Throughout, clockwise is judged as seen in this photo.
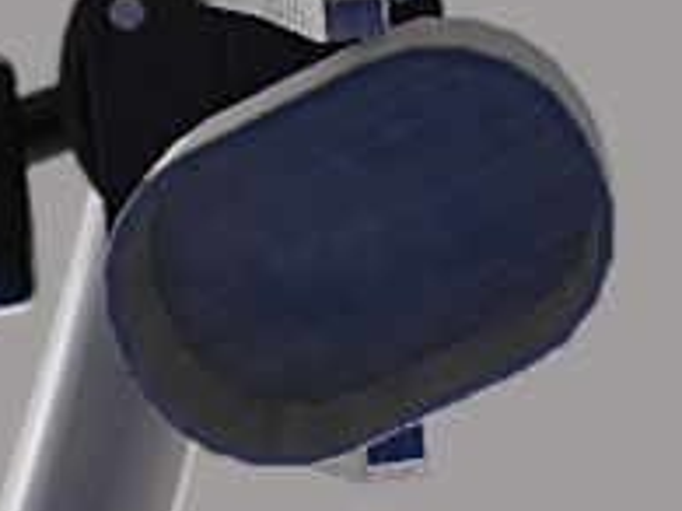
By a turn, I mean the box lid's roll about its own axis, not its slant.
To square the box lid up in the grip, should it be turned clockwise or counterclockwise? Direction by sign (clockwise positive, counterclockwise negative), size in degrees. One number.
22
